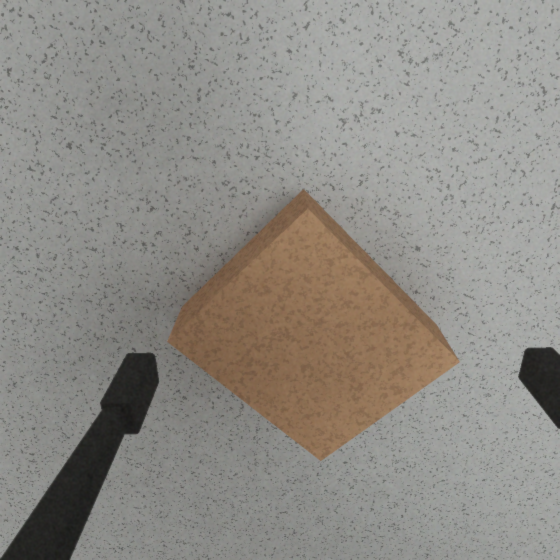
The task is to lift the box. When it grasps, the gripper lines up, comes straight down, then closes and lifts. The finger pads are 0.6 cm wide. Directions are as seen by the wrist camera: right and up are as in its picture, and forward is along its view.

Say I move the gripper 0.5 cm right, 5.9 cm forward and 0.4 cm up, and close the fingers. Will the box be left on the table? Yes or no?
Yes

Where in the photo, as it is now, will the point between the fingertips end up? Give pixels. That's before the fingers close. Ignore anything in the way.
(329, 321)

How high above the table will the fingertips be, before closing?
1.3 cm
